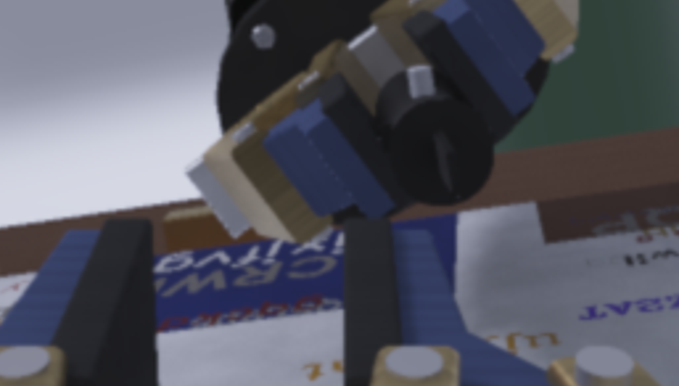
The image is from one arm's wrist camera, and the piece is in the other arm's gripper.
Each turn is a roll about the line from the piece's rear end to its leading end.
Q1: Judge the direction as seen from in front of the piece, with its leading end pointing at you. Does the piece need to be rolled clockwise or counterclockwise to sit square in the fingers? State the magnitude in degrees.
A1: Counterclockwise, 27°

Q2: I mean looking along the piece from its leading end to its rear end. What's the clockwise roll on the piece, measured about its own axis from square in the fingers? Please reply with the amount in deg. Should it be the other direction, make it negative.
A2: 27

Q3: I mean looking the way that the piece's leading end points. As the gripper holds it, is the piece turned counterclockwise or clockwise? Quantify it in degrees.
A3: Counterclockwise, 27°
